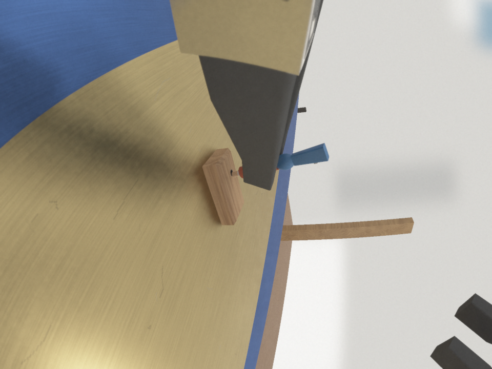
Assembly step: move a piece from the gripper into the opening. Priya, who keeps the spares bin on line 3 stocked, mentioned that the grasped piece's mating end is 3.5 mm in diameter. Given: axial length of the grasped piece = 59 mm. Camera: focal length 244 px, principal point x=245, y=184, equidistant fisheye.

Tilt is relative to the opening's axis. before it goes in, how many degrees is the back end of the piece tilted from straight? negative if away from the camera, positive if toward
+14.9°

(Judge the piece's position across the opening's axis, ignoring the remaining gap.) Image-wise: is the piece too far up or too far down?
Too far down

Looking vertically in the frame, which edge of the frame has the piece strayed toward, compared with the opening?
The bottom edge

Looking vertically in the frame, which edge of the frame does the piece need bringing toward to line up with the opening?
The top edge

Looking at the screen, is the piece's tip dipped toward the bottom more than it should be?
Yes
